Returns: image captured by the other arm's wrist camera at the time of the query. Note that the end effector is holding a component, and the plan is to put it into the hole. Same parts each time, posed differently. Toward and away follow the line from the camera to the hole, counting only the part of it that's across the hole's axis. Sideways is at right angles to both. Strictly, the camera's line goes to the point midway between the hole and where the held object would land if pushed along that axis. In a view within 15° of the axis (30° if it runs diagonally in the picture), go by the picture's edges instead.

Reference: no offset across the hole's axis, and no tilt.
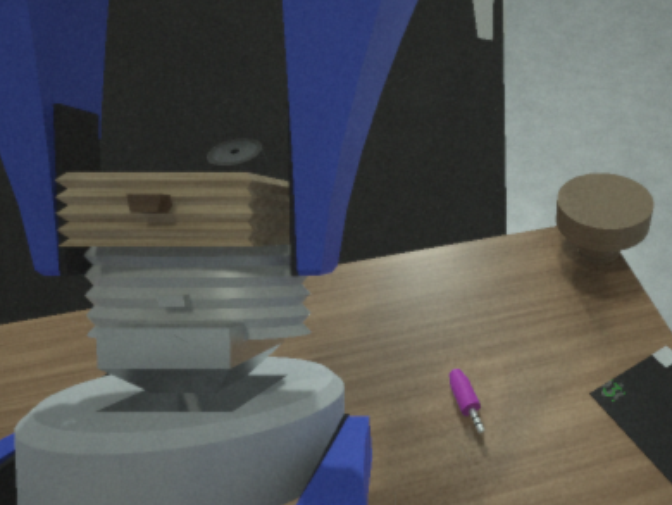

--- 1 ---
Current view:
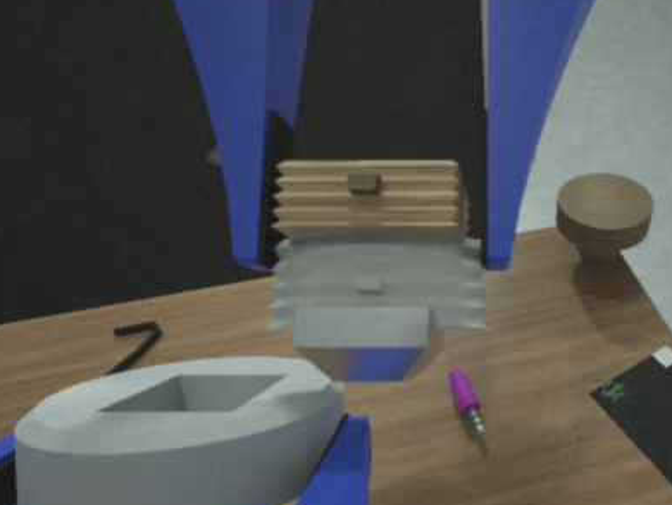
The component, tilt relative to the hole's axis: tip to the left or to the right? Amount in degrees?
5° left
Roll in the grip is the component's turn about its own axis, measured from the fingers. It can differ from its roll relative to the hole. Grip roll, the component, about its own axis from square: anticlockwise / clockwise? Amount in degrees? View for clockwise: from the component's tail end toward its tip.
0°
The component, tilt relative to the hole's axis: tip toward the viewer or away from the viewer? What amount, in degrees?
13° toward
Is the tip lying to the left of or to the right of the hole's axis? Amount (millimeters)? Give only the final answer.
30.2 mm right
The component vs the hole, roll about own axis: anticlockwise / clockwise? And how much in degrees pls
0°
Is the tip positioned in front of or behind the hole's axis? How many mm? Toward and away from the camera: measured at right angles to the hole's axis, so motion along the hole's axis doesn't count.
15.1 mm in front
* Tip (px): (375, 380)

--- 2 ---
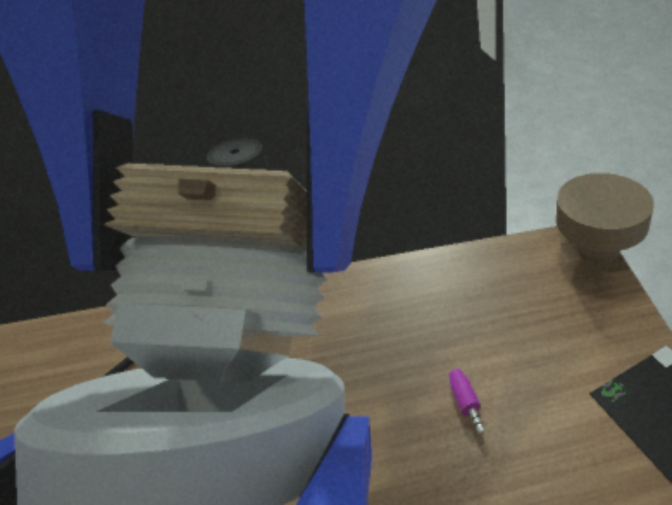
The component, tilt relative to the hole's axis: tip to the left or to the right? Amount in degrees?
10° left
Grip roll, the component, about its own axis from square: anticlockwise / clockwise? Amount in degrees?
0°
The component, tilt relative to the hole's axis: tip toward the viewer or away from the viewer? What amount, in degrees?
13° toward
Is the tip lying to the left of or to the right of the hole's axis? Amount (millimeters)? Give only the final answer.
0.3 mm right
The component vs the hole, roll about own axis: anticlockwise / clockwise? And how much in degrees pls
0°
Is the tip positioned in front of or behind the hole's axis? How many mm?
0.2 mm behind
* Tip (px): (203, 380)

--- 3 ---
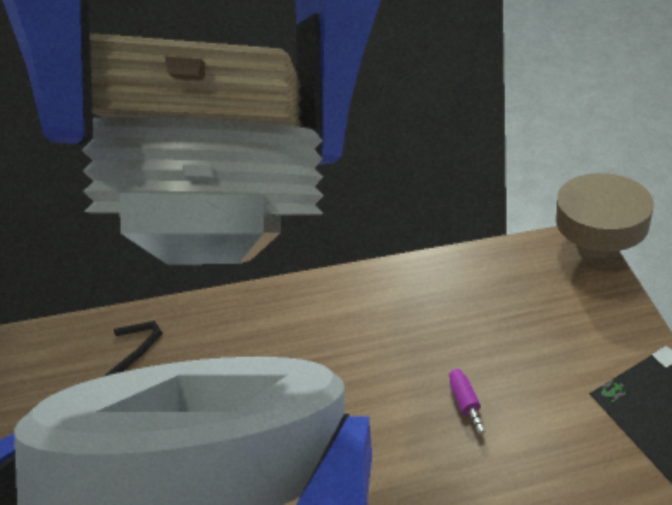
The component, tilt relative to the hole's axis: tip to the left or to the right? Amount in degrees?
0°
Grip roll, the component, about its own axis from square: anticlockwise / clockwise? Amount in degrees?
29° clockwise
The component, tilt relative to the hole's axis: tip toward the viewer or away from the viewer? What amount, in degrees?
0°
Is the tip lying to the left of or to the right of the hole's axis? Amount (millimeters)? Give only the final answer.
2.3 mm right
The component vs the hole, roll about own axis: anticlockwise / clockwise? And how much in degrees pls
15° anticlockwise
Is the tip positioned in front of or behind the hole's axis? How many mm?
3.3 mm behind
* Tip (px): (211, 262)

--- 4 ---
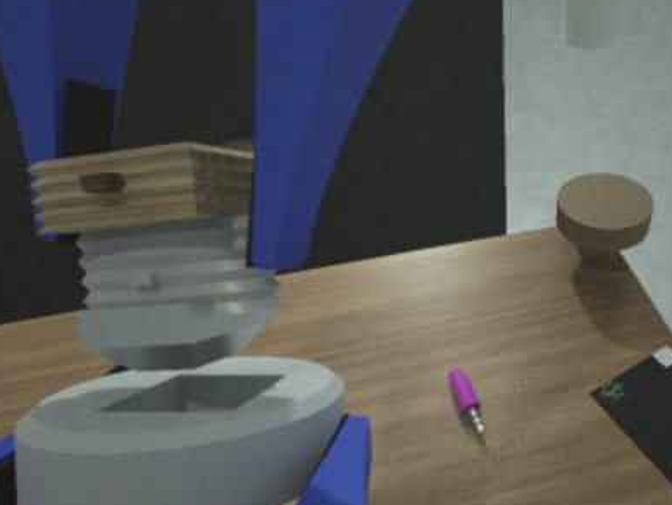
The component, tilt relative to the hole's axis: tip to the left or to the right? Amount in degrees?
5° right
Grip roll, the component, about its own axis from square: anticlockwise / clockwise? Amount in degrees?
1° anticlockwise
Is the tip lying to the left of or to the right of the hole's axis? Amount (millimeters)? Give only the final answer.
1.9 mm left
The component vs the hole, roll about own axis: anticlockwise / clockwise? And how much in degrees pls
11° clockwise
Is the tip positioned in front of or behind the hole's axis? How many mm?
2.1 mm behind
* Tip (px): (190, 362)
